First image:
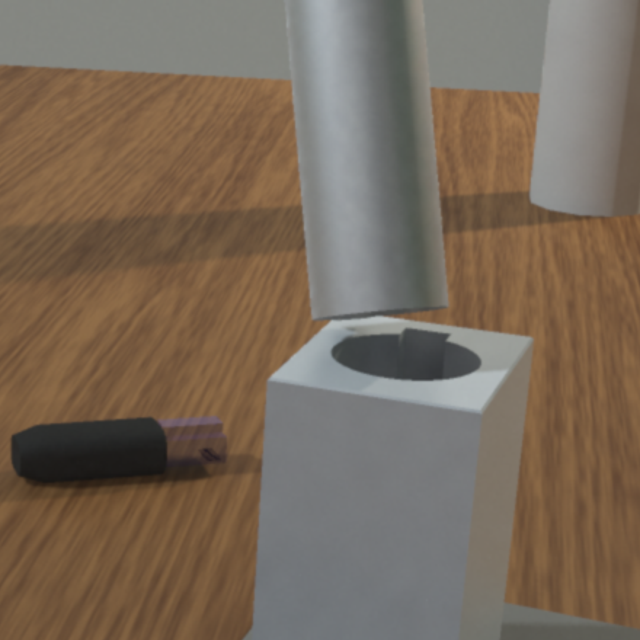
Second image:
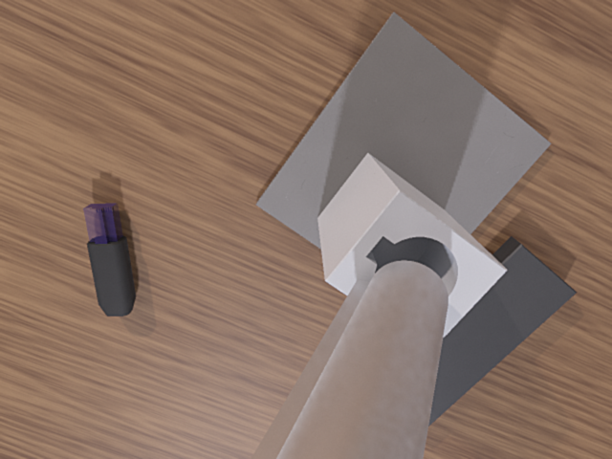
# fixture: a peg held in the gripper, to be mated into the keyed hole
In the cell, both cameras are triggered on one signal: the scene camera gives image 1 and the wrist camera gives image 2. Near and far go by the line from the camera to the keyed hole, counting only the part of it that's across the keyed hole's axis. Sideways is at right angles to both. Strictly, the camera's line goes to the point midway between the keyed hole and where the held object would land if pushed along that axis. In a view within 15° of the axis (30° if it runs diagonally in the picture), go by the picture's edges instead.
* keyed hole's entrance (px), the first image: (405,356)
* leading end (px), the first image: (380,313)
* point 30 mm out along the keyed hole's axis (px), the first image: (421,178)
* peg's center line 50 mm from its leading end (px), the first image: (354,13)
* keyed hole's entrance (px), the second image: (416,275)
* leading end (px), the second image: (407,297)
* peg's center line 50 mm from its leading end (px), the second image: (365,419)
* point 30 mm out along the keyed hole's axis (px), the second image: (447,330)
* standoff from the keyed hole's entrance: 6 mm
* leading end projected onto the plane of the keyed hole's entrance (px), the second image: (402,287)
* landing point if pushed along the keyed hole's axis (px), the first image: (376,350)
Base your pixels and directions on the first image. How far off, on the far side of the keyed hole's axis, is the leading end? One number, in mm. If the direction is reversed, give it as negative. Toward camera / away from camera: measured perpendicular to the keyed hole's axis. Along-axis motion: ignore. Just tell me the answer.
+2
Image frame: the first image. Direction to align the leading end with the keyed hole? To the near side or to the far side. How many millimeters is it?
near side, 2 mm
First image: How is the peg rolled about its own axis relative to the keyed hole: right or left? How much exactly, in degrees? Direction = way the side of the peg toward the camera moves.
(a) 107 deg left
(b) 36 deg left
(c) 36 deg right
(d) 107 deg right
c
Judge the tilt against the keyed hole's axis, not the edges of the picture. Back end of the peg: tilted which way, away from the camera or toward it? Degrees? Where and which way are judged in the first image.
Away from the camera, 19°
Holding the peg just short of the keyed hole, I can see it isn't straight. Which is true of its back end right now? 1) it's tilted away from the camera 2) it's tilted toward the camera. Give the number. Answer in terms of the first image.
1
